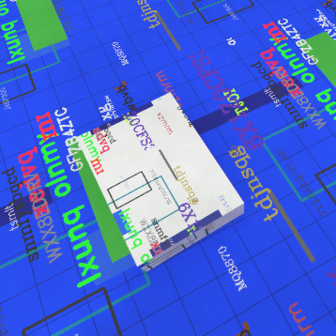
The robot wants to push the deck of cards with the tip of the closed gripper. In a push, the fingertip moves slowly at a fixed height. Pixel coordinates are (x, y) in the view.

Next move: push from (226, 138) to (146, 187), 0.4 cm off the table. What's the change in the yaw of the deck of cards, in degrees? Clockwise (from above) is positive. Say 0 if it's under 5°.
0
